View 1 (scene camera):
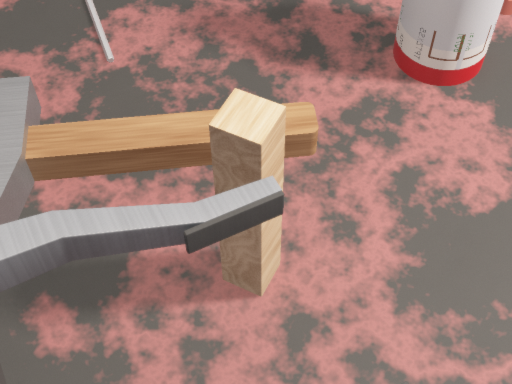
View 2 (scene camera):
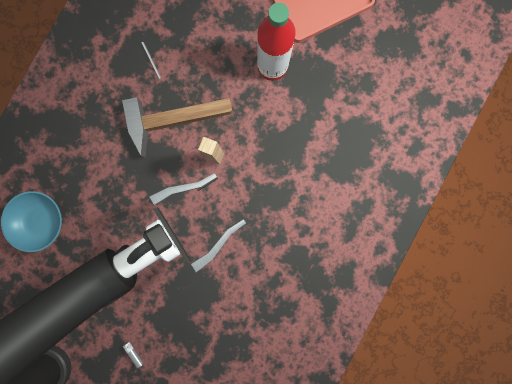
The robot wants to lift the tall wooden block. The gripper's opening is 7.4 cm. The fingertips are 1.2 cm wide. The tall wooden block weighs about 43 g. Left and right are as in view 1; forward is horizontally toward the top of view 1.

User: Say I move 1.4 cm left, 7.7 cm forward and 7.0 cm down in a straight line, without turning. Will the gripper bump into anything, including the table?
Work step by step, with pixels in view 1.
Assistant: Path of the gripper's tip: (339, 288) to (283, 214)
Height above the table: 14.3 cm to 7.3 cm
After 4.6 cm, a finger hits the tall wooden block at (255, 157).
Answer: Yes
